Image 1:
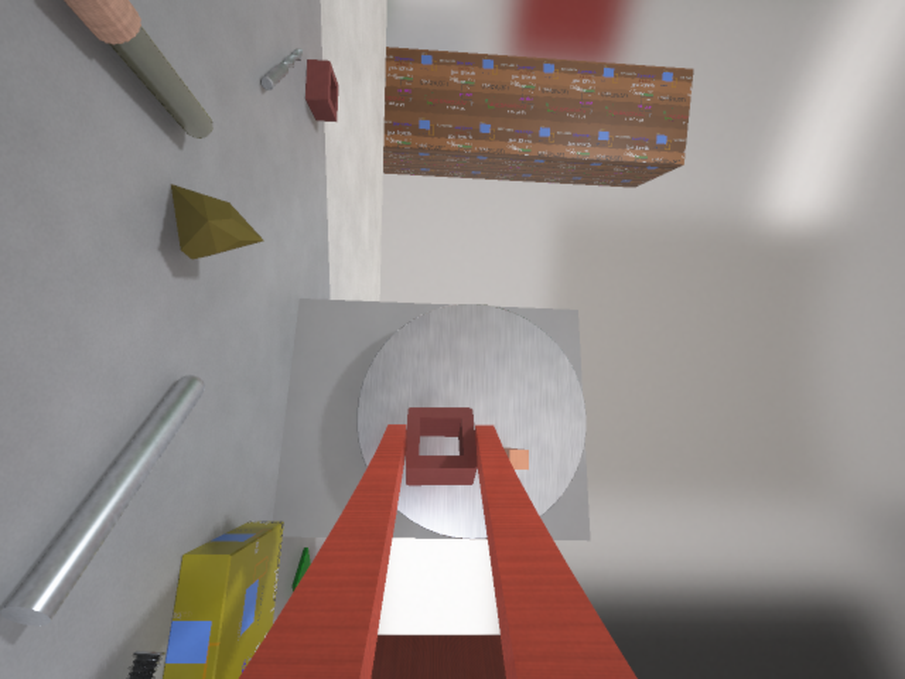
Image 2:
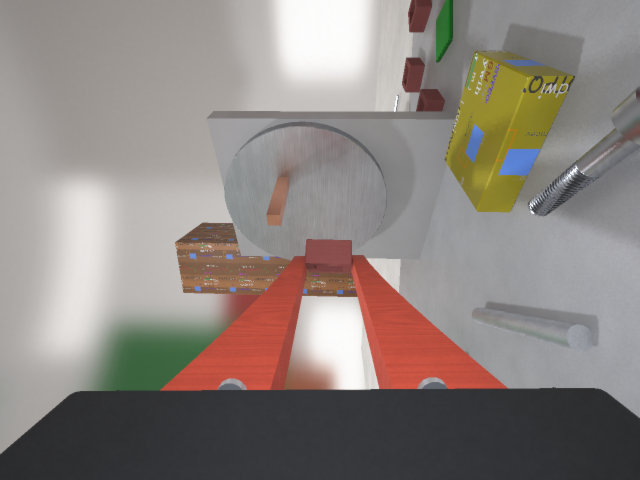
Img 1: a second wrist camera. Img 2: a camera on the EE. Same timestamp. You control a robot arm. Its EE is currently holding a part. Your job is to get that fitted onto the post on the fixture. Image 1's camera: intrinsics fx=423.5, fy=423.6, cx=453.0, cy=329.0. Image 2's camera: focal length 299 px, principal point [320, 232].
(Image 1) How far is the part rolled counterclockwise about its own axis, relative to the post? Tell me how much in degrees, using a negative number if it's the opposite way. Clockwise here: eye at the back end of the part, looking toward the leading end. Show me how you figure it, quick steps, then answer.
Across its leading end, its midline runs from [406, 454] to [471, 454]
Matched to the post, that would run from [406, 453] to [471, 455]
So it's rolled about 2° counterclockwise
Final answer: 2
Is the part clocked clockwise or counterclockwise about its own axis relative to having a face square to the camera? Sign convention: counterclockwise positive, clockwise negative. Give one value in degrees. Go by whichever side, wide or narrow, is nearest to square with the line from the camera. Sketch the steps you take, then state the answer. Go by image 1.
Across its leading end, its midline runs from [406, 454] to [471, 454]
Square to the camera, that would run from [407, 451] to [471, 458]
So it's rolled about 7° counterclockwise
Final answer: 7
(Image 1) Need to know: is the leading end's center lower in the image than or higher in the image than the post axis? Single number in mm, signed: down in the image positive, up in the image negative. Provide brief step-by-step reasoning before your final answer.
Leading end at [439, 454], post at [519, 459]
Gap along the axis ≈ 21.0 mm
Pushed straight on, it lands at [437, 452]
Its miss has a component of 6.9 px up in the image
Scale that way ≈ 2.34 px/mm
Offset = 6.9 / 2.34 = 2.9 mm
Final answer: -2.9
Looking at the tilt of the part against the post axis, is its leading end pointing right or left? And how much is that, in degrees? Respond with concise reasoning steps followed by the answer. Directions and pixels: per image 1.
Leading end at [439, 454]
10 mm back along its center line: [440, 441]
If it were straight, that would be at [439, 455]
The difference has a component of 0.8 px right
At about 2.65 px/mm, that's 0.8 / 2.65 = 0.3 mm
Its back end leans asin(0.3 / 10) = 2° that way, so its leading end points left
Final answer: 2° left
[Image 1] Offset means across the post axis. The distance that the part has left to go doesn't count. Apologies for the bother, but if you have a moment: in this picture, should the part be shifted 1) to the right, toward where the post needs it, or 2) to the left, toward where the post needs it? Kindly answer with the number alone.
1
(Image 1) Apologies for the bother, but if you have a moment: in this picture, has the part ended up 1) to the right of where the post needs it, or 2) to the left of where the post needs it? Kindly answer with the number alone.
2
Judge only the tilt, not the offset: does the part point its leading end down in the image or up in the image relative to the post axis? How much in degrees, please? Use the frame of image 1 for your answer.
31° down
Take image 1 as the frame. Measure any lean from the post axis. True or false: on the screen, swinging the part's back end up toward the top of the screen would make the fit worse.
True
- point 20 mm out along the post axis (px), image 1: [529, 462]
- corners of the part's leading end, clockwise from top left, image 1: [407, 426], [469, 426], [473, 485], [405, 486]
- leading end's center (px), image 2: [329, 246]
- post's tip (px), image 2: [273, 220]
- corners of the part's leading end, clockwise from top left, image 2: [305, 238], [352, 240], [350, 252], [310, 251]
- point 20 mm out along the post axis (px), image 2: [268, 241]
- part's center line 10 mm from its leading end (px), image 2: [329, 262]
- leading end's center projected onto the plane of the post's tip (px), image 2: [330, 223]
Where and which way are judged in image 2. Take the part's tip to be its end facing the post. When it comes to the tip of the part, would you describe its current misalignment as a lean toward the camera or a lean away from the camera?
Toward
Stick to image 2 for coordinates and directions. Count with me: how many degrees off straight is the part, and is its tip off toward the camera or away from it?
31 degrees, toward the camera.
